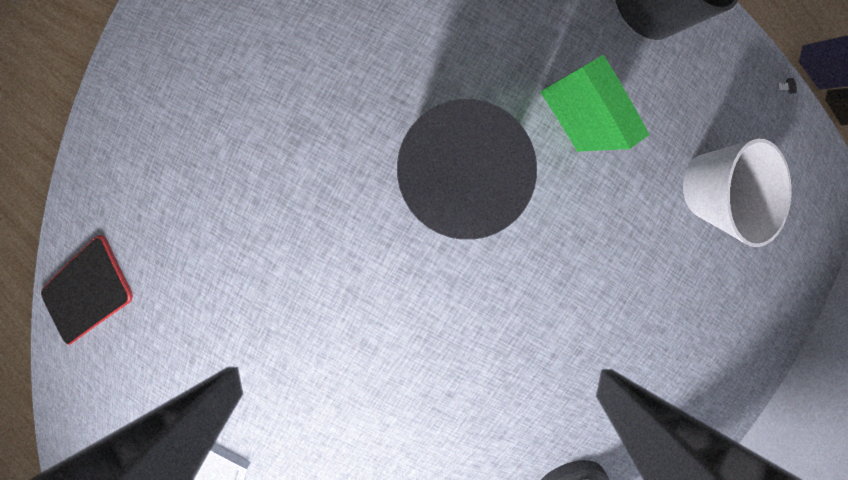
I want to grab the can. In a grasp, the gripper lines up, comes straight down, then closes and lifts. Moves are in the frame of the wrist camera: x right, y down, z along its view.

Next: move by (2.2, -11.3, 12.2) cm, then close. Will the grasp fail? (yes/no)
yes

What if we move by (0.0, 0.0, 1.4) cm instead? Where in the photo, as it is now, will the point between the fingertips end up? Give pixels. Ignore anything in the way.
(420, 375)

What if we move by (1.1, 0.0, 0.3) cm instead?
(461, 386)

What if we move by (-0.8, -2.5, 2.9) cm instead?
(395, 284)

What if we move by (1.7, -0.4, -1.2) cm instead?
(493, 395)

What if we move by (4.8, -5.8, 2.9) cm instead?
(564, 183)

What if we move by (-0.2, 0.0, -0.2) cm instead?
(412, 395)

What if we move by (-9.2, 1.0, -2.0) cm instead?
(94, 415)
